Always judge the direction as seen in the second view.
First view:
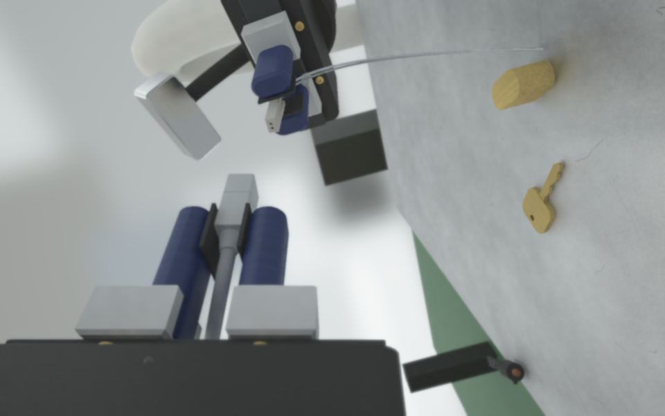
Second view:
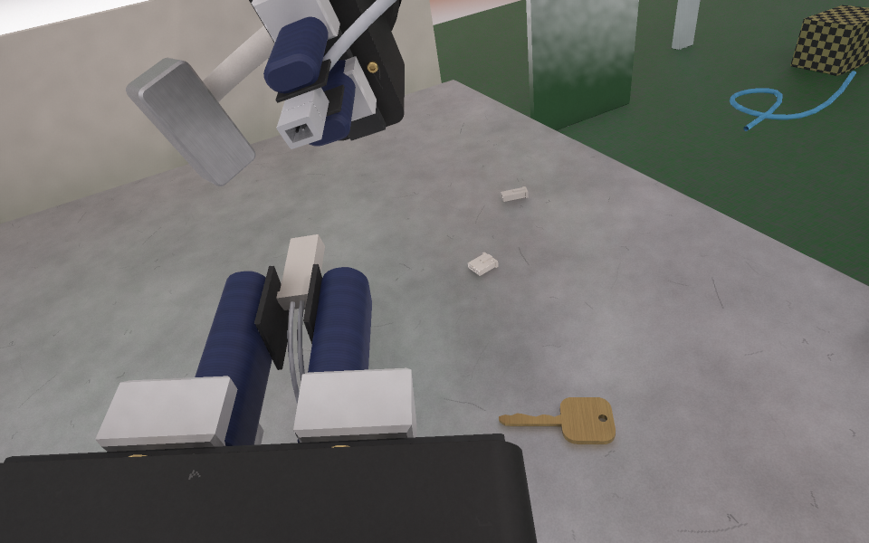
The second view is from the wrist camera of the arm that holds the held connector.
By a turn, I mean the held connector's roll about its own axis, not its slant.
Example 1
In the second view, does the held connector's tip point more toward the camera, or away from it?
away
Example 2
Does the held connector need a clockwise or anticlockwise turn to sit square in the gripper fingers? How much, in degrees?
clockwise, 10°
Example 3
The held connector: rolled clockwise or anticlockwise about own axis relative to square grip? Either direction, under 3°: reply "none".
anticlockwise
